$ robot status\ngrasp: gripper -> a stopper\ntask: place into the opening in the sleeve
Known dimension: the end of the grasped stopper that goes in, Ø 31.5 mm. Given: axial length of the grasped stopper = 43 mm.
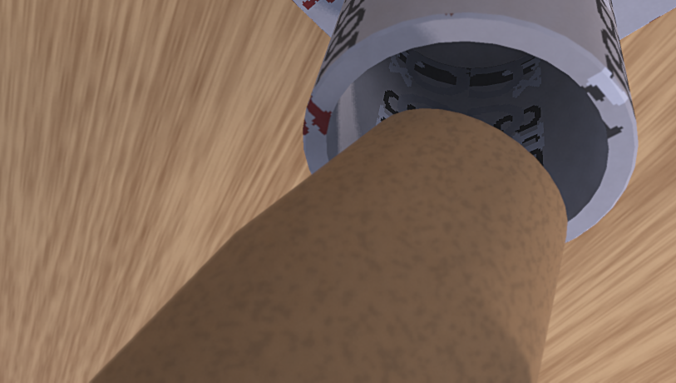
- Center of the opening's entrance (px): (460, 160)
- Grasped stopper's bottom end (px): (457, 198)
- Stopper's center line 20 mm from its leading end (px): (367, 338)
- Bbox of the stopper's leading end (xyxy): [363, 108, 566, 276]
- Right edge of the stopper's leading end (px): (565, 238)
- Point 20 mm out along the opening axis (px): (449, 299)
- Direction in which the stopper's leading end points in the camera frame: [0.52, -0.64, 0.57]
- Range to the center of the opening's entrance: 8.0 cm
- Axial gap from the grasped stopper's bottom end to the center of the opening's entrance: 6.4 mm
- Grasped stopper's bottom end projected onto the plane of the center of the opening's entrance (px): (460, 159)

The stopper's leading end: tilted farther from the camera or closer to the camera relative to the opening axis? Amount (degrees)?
Closer, 2°

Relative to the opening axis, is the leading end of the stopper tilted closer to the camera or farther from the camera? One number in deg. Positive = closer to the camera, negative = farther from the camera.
2

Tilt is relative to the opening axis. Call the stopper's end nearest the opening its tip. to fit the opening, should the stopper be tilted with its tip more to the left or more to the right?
left

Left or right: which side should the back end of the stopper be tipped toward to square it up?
Right
